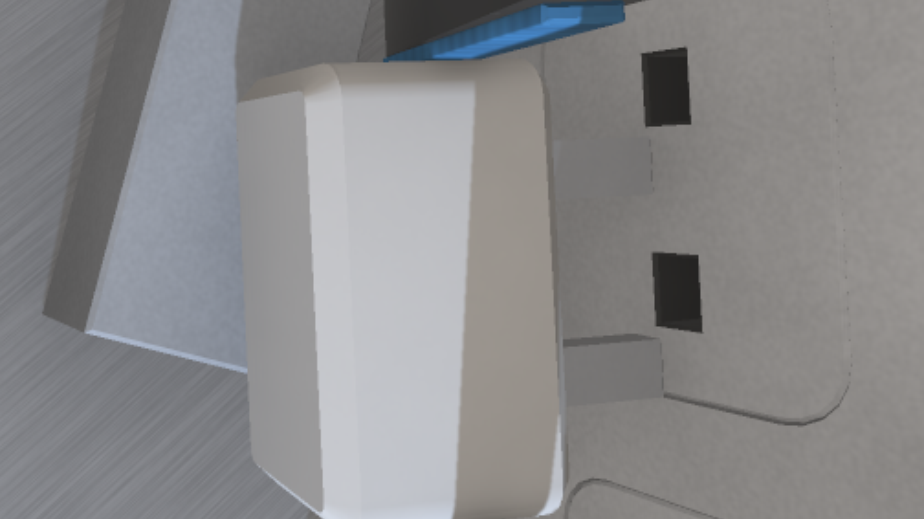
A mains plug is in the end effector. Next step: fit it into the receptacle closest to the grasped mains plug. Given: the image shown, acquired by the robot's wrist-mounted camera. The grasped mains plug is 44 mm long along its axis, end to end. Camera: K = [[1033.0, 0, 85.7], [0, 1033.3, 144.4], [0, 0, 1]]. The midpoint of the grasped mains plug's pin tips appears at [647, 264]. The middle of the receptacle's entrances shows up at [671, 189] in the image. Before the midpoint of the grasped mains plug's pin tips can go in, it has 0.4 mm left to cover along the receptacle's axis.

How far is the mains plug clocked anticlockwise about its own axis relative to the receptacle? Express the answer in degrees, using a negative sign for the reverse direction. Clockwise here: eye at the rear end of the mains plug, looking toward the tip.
-0.4
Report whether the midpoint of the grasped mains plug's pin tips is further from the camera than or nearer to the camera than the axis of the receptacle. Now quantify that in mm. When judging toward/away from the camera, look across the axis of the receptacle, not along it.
further, 4.1 mm
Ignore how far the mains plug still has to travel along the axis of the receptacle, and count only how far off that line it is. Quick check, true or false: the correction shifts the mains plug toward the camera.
True
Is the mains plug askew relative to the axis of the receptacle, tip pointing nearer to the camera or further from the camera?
nearer
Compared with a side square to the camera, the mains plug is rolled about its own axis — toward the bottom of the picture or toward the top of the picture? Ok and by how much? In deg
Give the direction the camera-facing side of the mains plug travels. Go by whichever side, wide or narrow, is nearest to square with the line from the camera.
down, 7.8°
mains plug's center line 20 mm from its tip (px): [484, 276]
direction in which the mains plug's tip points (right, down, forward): [0.98, -0.04, 0.20]
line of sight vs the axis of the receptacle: 42.5°
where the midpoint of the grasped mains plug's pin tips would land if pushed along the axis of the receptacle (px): [650, 264]
